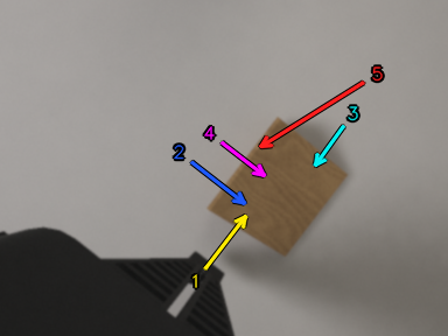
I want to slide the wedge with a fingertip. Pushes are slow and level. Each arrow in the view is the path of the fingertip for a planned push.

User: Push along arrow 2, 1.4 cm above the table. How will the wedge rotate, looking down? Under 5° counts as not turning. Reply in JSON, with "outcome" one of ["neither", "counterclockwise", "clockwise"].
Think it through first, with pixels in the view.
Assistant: The push goes from (192, 162) to (244, 202).
In the view, it goes mostly right.
The center of mass is at (272, 182).
The push's line passes below the center of mass.
Pushing right, below the center of mass, turns it counterclockwise.
Answer: {"outcome": "counterclockwise"}
